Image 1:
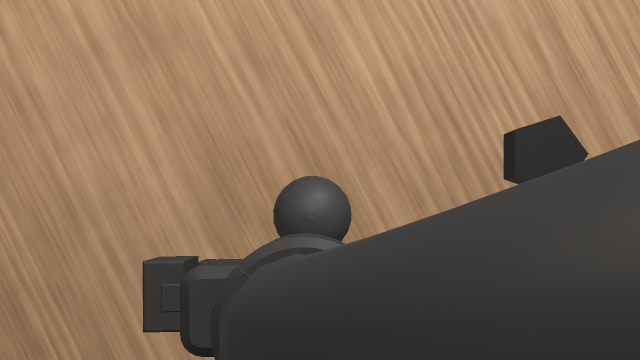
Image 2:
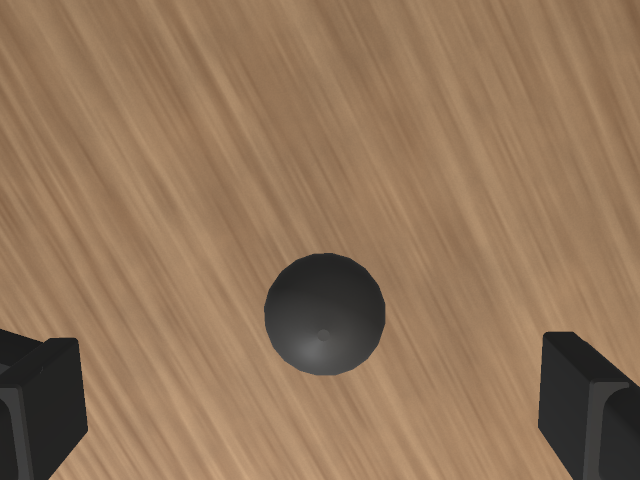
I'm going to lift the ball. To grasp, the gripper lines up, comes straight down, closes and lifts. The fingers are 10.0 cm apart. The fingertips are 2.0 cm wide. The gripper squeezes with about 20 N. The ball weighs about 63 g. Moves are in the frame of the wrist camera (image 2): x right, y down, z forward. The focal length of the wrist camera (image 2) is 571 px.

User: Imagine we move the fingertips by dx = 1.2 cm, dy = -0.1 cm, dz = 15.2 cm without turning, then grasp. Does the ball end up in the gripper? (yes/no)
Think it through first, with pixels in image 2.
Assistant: Open fingertips: (238, 305) and (444, 302)
Their height above the table: 2.8 cm
Way in: clear.
The fingers overlap it by 3.1 cm from their tips.
Width at the pads: 5.7 cm
Once gripped, the pads press on it head-on.
Weight: about 63 g
Center of mass: (324, 313), 0.5 cm horizontally from the middle of where it's gripped
The pads can hold that.
Answer: yes
